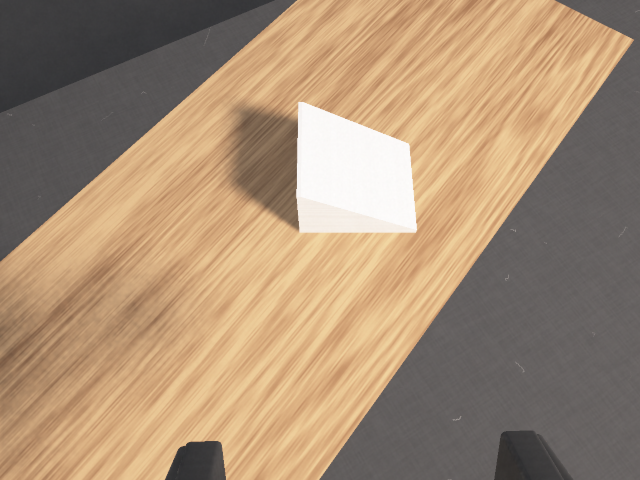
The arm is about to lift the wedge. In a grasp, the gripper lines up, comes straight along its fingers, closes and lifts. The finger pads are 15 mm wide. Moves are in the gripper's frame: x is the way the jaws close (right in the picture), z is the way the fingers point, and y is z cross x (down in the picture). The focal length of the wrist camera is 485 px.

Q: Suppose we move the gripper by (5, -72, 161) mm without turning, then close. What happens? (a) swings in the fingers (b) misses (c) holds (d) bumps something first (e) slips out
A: b
